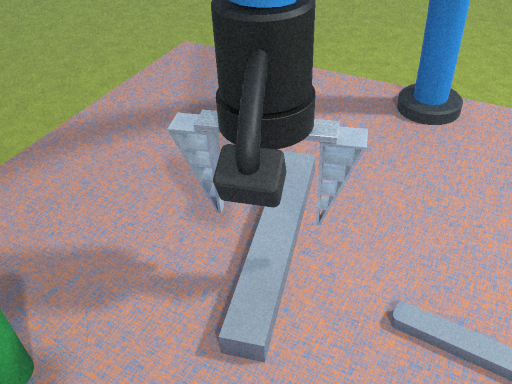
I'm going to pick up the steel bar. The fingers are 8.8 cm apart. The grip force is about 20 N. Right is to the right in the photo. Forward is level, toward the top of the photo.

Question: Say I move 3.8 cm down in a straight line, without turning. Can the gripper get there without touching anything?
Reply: Yes
